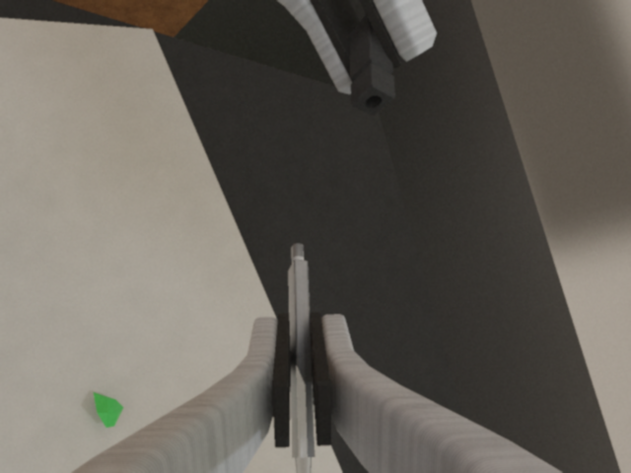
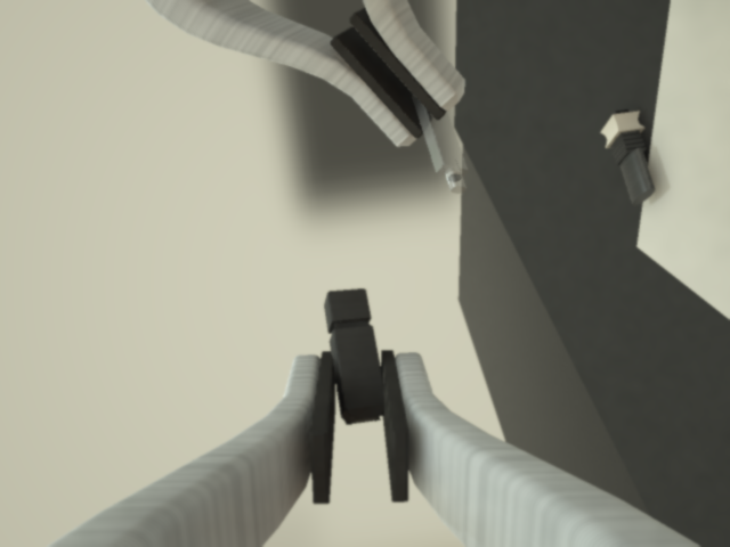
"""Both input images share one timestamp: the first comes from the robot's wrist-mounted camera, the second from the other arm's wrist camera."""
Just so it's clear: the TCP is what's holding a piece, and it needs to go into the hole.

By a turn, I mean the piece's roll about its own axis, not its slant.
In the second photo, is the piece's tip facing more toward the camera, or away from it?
Toward
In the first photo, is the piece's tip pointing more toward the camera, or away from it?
Away
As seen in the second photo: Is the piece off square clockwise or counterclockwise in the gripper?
Counterclockwise
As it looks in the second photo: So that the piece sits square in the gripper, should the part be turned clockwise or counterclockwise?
Clockwise
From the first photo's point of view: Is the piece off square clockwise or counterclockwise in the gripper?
Clockwise
